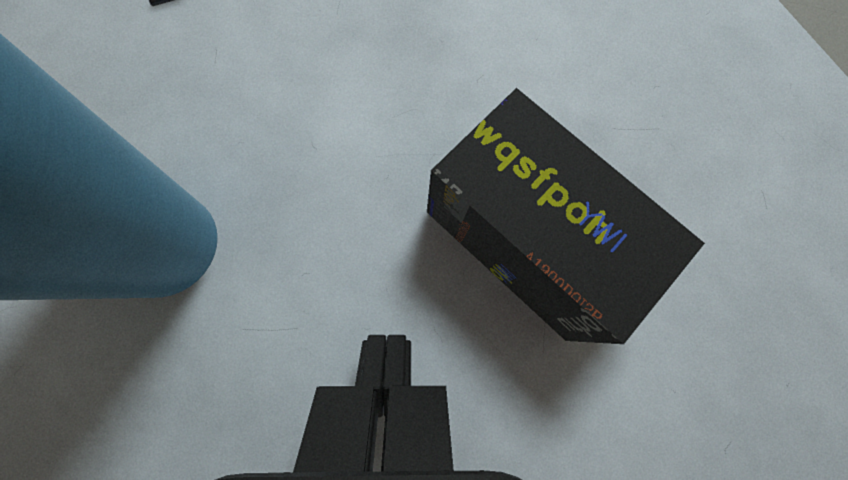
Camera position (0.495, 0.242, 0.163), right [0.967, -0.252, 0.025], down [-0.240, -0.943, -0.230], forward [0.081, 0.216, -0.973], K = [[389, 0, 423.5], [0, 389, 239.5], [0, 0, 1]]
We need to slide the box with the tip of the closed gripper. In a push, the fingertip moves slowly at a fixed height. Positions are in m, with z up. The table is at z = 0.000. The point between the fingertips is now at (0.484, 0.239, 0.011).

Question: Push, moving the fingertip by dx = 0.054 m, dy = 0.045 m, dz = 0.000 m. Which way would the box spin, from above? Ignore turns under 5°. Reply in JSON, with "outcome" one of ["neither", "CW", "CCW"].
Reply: {"outcome": "CW"}
